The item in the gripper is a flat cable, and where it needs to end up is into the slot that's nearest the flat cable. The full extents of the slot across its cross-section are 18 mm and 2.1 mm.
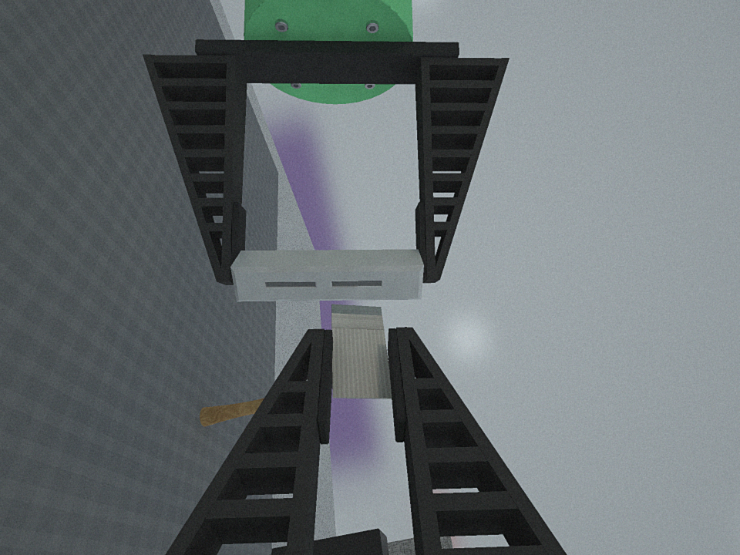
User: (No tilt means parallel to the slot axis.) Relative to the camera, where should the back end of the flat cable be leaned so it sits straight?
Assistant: Toward the camera
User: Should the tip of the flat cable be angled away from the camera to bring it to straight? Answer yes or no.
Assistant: yes
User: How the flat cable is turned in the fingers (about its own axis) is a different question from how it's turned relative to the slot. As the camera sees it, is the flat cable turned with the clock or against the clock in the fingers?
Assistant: with
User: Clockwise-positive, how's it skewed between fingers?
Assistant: +9°
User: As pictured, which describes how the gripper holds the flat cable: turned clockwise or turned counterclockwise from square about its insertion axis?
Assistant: It's held turned clockwise from square.
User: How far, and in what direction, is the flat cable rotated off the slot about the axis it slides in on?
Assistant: 8 degrees clockwise
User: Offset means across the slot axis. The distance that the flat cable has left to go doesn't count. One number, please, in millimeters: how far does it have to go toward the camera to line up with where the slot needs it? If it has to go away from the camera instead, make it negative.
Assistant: +2 mm
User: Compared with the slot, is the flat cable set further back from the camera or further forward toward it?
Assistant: Further back
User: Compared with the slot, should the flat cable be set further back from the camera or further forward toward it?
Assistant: Further forward
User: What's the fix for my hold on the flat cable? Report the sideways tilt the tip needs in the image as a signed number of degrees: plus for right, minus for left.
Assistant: 3°
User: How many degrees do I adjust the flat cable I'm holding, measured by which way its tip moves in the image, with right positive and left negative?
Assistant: 3°
